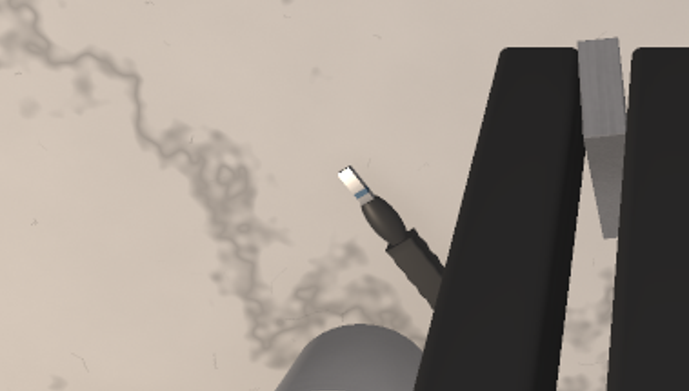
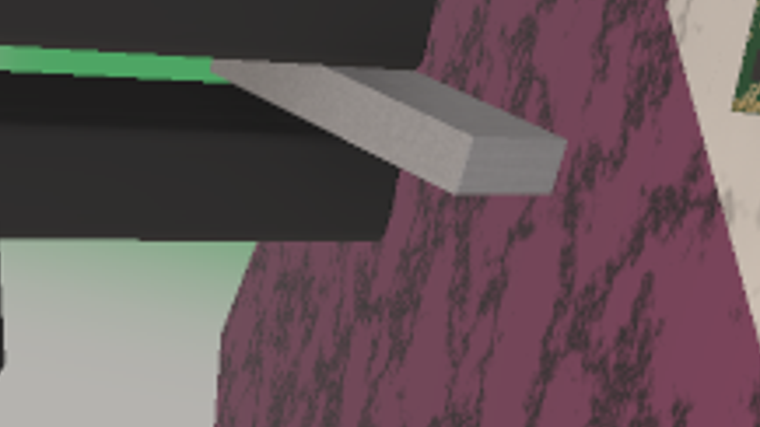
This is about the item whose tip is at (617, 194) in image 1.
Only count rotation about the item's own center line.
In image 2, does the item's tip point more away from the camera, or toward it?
Toward
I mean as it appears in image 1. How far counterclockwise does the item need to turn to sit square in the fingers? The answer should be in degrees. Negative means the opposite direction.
-7
